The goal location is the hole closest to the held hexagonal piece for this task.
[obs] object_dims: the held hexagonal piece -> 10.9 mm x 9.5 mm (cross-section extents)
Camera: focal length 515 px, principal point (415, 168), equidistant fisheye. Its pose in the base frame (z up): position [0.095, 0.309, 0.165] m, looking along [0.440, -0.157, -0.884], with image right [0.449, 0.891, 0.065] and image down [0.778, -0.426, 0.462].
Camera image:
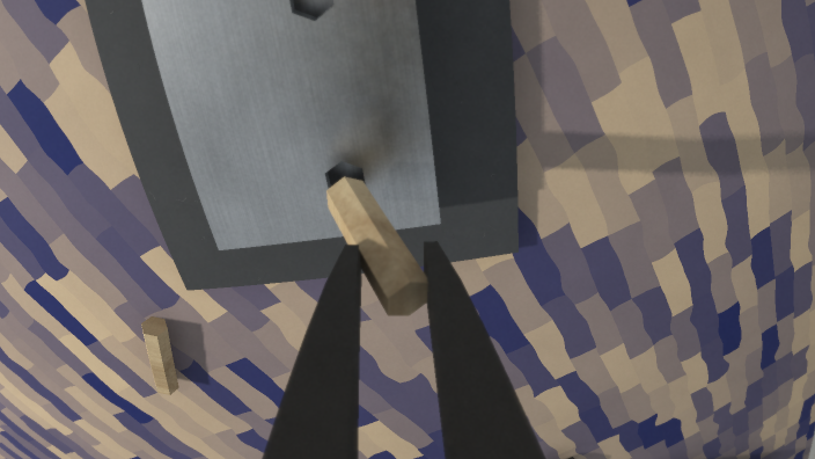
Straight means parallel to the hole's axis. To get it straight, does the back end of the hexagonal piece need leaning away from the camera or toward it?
Toward the camera
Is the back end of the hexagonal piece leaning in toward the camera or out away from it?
away
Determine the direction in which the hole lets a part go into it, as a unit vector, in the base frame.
[0.00, 0.00, -1.00]
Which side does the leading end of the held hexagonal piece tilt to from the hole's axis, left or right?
left
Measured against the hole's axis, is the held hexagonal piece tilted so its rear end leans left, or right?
right
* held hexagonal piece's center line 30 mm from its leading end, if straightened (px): (337, 270)
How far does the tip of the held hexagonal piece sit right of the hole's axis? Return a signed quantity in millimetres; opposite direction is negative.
0.3
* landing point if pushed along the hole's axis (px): (346, 182)
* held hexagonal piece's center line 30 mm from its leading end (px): (396, 278)
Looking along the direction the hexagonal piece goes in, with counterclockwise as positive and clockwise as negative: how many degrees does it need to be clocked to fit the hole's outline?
6°
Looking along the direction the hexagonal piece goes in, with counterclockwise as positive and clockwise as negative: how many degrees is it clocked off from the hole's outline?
-6°
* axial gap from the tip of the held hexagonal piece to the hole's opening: 5.8 mm
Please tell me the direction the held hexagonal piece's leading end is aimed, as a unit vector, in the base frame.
[-0.31, -0.28, -0.91]
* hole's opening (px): (345, 180)
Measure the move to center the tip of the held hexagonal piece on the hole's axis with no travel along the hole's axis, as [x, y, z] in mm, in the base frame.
[-0.7, 0.1, 0.0]
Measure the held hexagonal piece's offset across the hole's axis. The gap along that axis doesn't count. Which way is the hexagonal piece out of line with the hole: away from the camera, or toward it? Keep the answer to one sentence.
It is out of line away from the camera.
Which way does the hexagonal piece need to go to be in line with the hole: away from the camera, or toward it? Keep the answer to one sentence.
It needs to go toward the camera.
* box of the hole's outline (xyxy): [325, 162, 365, 198]
